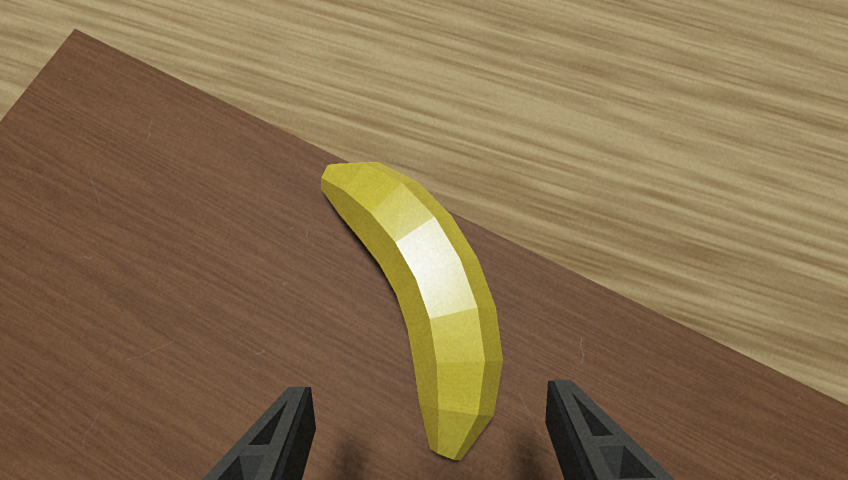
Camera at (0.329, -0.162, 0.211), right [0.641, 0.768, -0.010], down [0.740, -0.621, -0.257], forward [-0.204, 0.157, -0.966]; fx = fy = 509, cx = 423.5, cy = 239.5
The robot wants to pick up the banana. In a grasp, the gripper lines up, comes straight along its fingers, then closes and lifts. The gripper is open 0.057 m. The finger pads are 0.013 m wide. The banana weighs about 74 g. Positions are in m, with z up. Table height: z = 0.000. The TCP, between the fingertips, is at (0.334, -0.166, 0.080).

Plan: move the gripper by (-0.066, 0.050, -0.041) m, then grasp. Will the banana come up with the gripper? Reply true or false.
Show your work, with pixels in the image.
Open fingertips: (340, 164) and (496, 159)
Their height above the table: 0.038 m
Way in: clear.
Between the pads: nothing. They close 0.009 m to the side of it.
Answer: false
